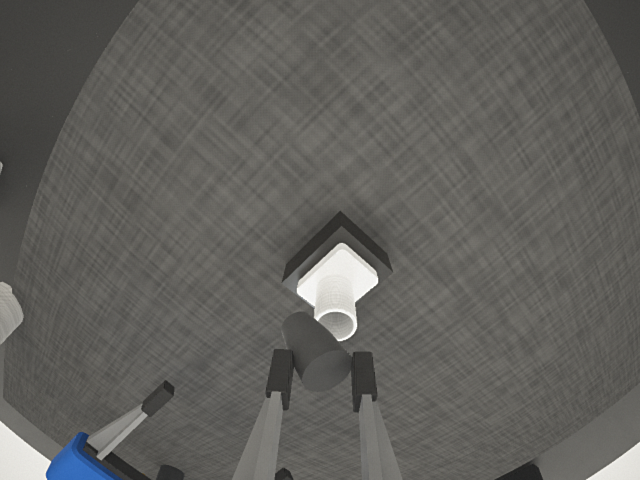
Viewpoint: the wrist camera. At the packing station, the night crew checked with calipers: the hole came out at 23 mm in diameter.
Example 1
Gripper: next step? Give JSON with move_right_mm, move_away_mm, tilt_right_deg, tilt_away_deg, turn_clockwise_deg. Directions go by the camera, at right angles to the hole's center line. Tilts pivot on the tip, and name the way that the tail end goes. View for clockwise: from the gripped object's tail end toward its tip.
{"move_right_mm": 20.7, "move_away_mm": 26.2, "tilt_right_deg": -26, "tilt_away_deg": 3, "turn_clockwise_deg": 0}
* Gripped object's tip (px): (297, 325)
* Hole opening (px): (335, 326)
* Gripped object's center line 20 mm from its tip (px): (314, 350)
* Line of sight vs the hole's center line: 40 degrees
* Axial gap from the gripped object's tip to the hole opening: 32.5 mm
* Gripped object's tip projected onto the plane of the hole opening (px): (302, 289)
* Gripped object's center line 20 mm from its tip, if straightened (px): (293, 354)
